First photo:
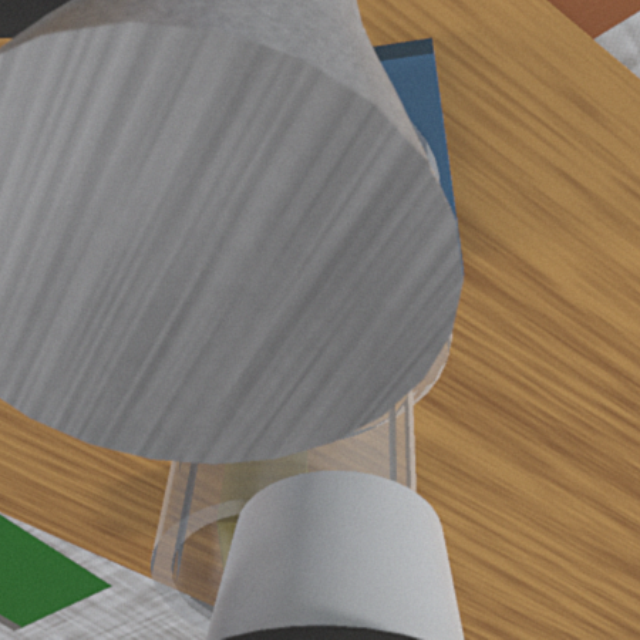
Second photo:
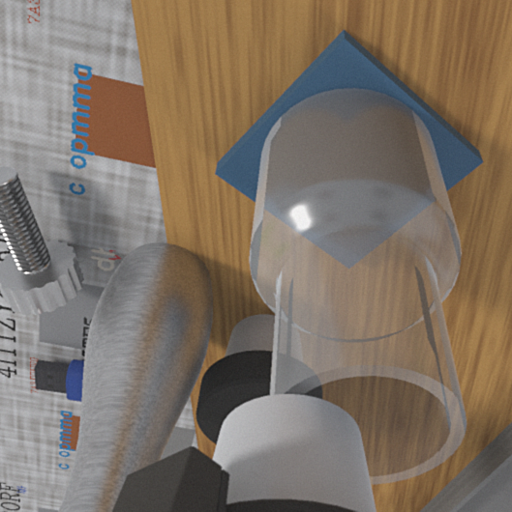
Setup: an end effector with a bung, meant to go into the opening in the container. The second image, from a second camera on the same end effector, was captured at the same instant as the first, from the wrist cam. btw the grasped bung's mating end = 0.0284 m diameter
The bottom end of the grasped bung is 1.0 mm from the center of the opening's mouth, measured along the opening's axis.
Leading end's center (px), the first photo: (339, 535)
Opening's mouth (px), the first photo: (285, 579)
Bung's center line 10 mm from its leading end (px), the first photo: (336, 613)
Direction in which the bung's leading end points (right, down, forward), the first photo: [0.03, -0.62, 0.79]
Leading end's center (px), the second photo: (290, 438)
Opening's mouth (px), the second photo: (366, 430)
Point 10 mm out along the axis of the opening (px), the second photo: (370, 482)
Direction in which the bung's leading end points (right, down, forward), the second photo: [0.03, -0.62, 0.79]
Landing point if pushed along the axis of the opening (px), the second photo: (290, 433)
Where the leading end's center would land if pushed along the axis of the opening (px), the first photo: (339, 528)
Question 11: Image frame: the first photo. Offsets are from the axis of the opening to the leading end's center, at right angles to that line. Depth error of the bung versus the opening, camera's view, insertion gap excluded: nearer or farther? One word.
nearer
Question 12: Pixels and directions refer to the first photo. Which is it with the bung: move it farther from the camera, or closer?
Move it farther from the camera, 11.6 mm.
